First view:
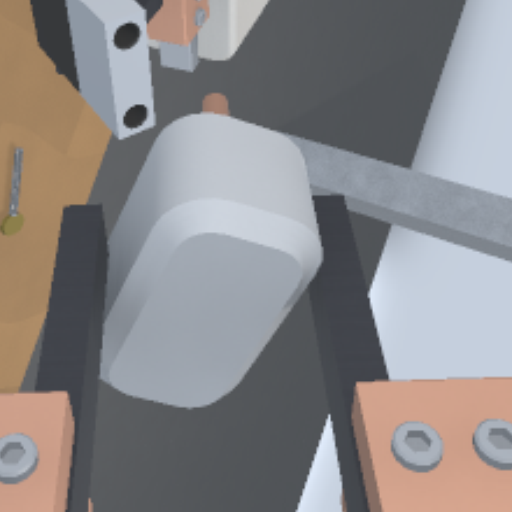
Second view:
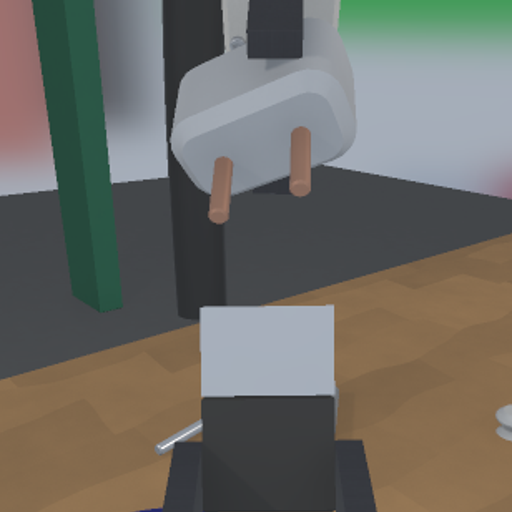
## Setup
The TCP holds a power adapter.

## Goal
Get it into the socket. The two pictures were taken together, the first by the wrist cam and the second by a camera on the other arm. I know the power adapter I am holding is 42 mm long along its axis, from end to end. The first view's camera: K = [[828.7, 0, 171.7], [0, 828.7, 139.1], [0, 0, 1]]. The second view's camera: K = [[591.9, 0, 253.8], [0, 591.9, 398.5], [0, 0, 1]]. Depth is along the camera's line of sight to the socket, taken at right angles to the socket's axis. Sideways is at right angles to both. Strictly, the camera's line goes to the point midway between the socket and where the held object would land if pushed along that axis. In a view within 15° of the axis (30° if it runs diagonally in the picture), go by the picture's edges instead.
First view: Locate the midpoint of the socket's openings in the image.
[131, 77]
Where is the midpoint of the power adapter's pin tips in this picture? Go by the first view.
[193, 143]
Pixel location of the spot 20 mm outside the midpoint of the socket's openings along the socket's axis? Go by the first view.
[184, 132]
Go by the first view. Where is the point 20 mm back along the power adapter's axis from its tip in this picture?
[196, 220]
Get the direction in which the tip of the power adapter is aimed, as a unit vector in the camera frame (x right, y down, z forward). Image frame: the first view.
[0.00, -0.61, 0.80]
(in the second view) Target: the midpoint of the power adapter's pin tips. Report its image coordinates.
[258, 204]
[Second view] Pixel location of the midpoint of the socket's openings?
[266, 308]
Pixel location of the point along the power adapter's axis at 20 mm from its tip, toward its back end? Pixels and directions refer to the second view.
[261, 140]
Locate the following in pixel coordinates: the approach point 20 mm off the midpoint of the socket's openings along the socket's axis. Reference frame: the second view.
[265, 213]
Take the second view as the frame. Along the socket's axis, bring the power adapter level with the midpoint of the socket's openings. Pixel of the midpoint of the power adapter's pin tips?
[259, 308]
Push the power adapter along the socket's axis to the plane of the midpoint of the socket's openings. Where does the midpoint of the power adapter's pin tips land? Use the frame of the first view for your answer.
[136, 83]
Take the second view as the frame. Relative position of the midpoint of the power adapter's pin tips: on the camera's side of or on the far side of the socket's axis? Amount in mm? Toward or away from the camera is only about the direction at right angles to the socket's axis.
0.8 mm to the camera's side
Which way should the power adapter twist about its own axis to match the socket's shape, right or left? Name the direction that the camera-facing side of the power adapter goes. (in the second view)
right
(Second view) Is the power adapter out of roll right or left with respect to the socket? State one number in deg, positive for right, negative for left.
-25
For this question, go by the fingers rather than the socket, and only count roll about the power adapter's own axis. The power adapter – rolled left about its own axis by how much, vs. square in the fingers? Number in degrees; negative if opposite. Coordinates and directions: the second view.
24
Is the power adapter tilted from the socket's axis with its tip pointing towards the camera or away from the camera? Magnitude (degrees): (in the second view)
30° towards
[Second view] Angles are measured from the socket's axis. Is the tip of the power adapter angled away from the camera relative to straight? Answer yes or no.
no
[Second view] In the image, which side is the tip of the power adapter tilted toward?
Left
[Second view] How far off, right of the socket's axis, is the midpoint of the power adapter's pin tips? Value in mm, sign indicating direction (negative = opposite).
-1.6
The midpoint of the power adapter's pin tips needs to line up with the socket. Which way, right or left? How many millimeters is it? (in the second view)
1.6 mm right
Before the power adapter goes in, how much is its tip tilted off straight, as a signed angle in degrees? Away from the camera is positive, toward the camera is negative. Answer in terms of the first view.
+18°
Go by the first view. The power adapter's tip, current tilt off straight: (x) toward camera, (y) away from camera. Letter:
y
